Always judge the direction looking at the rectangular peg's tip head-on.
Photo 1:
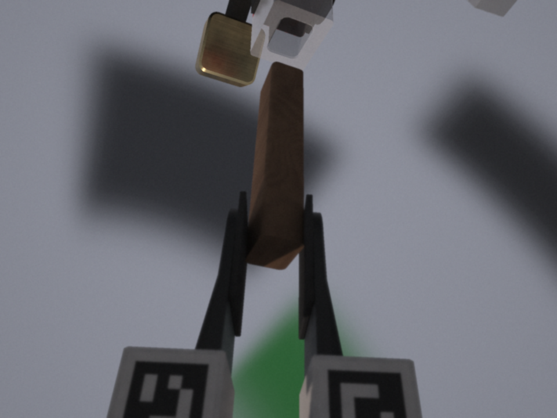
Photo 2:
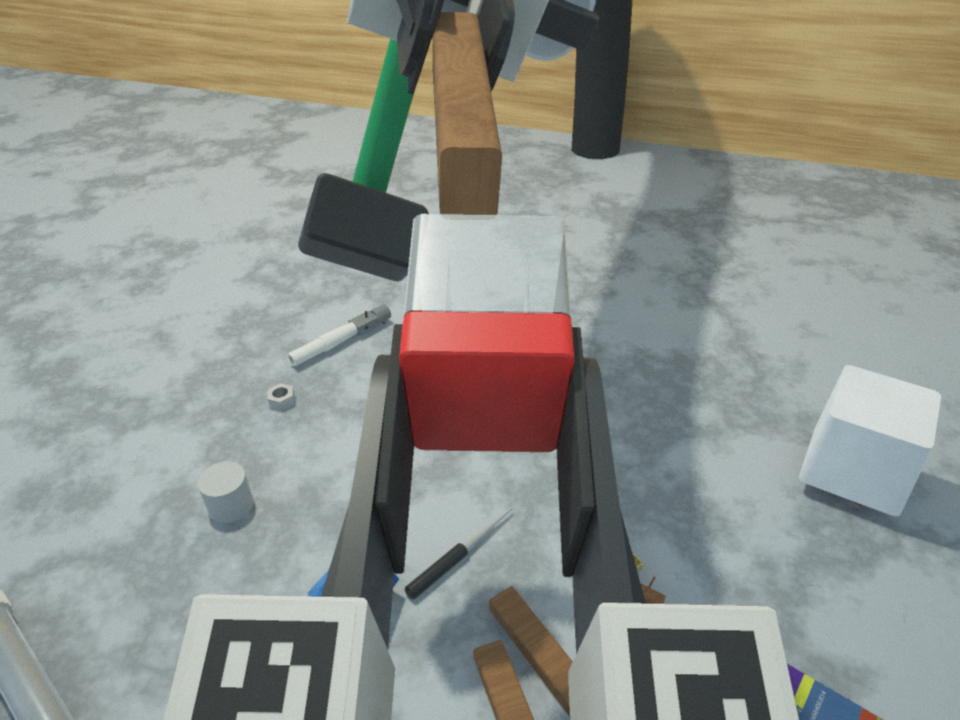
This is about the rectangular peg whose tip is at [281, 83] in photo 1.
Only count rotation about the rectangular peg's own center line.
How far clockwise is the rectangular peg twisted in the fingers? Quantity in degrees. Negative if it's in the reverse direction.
-18.2
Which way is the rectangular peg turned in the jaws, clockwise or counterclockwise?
Counterclockwise
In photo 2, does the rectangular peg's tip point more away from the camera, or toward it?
Toward
